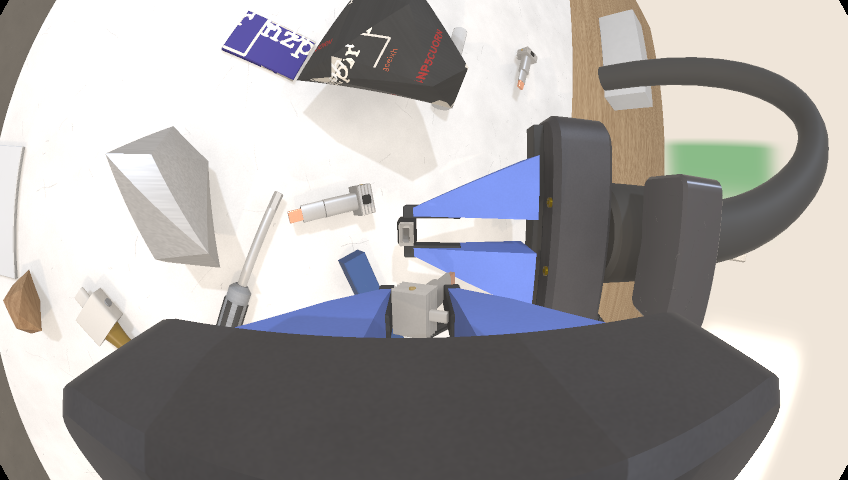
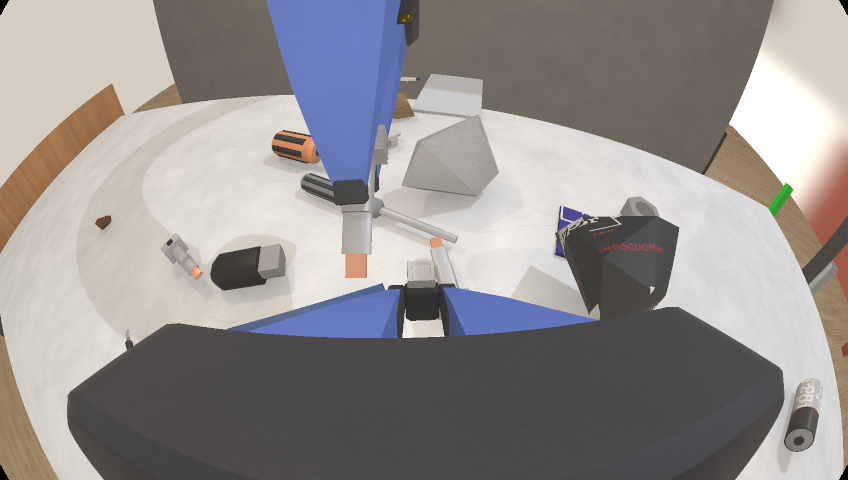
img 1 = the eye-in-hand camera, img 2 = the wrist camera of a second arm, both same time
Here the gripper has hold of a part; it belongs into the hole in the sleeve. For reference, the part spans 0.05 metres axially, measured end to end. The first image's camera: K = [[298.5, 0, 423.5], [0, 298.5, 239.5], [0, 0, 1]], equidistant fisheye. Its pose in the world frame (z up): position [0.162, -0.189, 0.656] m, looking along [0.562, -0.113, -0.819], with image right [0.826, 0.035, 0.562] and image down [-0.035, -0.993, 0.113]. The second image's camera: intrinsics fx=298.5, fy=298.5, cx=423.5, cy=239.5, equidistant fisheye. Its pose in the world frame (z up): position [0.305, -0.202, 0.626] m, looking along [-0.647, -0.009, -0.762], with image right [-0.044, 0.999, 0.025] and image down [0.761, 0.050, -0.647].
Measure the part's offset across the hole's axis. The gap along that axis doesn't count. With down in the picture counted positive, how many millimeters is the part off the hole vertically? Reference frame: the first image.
20.8 mm
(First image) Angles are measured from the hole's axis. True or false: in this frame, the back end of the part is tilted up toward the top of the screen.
True
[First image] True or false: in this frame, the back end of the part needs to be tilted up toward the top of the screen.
False
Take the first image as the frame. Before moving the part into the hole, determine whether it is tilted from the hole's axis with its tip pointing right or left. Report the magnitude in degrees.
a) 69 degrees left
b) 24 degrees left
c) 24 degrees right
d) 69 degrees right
c
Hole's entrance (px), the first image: x=406, y=235
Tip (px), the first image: x=452, y=278
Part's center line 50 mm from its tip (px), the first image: x=408, y=315
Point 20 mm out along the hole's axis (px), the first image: x=404, y=243
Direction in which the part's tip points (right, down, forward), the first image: [0.38, -0.14, 0.91]
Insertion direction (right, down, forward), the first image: [-0.02, -0.18, 0.98]
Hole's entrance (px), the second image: x=420, y=263
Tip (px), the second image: x=356, y=278
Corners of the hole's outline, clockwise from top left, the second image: x=411, y=262, x=430, y=261, x=430, y=265, x=411, y=265
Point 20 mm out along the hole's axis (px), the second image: x=419, y=213
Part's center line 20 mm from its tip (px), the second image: x=357, y=216
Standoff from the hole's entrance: 4.3 mm
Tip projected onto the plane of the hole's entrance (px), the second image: x=357, y=290
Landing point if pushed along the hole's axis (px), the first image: x=451, y=275
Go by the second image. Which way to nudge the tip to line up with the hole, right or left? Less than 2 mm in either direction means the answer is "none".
Right
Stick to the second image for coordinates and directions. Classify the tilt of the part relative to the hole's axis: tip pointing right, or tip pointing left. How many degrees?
Left, 4 degrees
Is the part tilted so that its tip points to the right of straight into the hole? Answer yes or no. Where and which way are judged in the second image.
no
